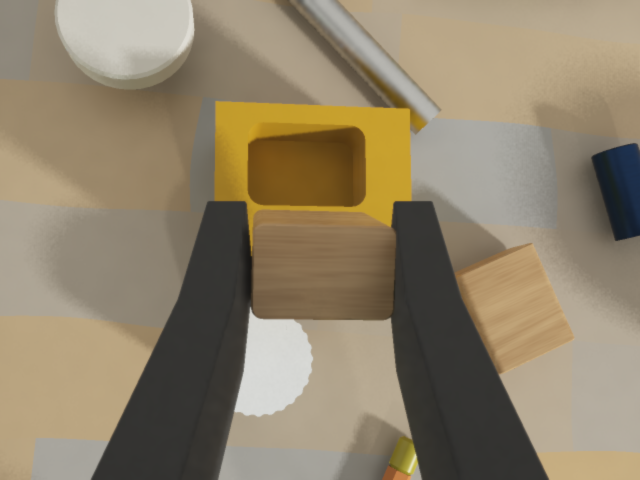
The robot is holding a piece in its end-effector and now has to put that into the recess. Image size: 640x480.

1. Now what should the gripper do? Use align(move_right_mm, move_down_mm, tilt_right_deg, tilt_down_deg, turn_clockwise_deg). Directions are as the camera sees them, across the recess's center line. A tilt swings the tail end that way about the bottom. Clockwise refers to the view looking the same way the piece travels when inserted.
align(1.2, -25.3, 2, -14, -1)
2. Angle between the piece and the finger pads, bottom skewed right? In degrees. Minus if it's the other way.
-5.4
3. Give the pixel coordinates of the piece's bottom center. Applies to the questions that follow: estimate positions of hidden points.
(310, 249)
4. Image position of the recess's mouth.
(307, 164)
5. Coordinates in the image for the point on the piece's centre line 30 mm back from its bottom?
(322, 269)
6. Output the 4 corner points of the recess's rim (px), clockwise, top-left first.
(248, 121), (365, 125), (366, 207), (247, 204)
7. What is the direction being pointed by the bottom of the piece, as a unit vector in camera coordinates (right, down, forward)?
[-0.09, -0.13, 0.99]
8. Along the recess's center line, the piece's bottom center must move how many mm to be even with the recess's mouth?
Unclear from nearly end-on: probably 7 to 27 mm. A look from the side would help.
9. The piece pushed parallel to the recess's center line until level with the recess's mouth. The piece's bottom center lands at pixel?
(302, 255)
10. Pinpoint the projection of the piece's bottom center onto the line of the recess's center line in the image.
(315, 149)
